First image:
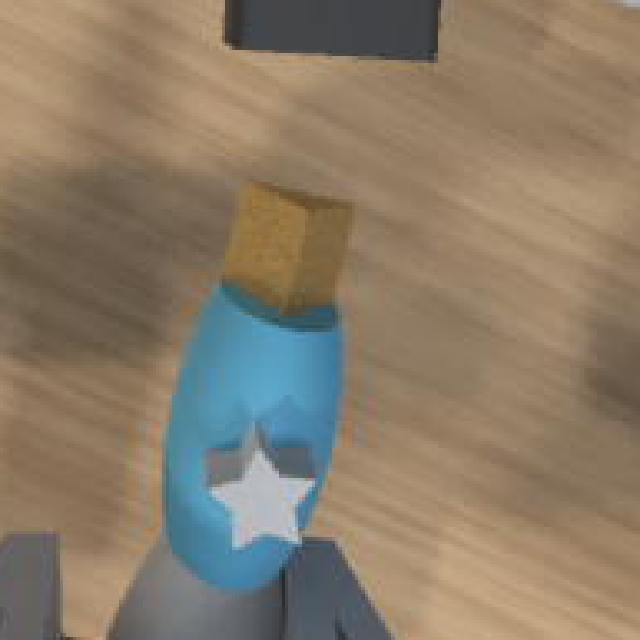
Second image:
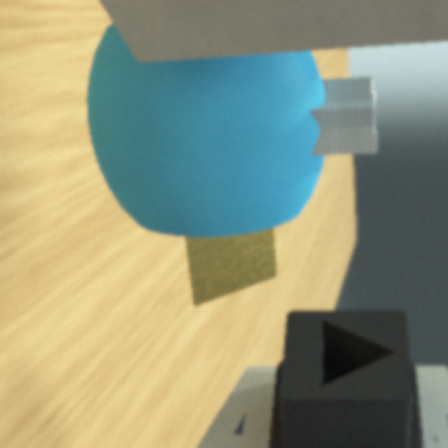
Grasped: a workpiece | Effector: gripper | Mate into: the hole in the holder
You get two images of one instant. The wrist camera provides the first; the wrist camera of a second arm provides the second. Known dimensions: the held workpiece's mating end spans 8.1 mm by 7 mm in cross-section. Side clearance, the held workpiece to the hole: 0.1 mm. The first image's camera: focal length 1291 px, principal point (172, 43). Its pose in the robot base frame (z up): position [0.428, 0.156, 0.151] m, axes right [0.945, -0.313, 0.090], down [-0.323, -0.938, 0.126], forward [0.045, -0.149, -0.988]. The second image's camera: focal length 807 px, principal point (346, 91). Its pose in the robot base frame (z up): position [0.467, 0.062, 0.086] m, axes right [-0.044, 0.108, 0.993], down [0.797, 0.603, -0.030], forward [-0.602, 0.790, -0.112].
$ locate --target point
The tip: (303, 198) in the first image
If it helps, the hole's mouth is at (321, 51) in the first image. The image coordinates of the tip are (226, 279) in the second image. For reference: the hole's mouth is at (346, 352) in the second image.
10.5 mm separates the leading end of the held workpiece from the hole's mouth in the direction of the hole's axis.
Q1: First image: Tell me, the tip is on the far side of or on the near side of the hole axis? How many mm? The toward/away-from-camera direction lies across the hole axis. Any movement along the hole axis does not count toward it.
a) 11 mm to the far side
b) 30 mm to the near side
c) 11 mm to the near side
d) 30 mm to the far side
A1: a

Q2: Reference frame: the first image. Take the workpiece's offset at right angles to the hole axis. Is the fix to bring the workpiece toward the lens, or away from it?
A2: Toward the lens, 11 mm.

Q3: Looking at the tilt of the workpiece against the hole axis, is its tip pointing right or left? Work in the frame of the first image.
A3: Right

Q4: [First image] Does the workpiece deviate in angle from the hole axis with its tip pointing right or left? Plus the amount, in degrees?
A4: 9° right
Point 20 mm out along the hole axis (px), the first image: (298, 384)
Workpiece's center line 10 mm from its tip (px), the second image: (215, 182)
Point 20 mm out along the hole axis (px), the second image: (346, 190)
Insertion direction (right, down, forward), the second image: [0.00, 0.86, 0.51]
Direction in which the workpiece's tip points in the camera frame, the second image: [0.04, 0.93, 0.37]
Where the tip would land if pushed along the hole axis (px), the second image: (234, 359)
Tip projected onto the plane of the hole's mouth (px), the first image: (313, 44)
